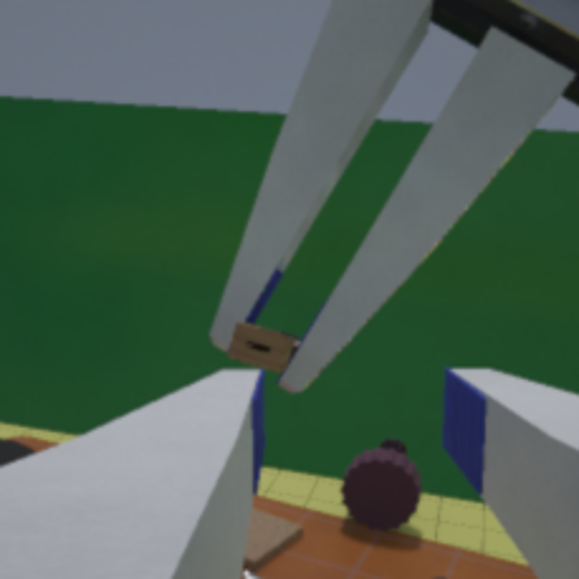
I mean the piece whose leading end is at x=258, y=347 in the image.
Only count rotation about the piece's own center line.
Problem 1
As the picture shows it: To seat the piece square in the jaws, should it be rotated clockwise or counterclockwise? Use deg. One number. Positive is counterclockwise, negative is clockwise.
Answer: -15

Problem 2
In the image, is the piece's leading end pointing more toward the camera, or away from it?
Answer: toward

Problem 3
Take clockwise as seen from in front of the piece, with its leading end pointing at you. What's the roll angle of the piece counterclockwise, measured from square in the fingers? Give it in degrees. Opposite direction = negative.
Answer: 15

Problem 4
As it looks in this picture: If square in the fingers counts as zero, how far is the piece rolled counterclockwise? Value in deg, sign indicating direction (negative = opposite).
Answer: 15
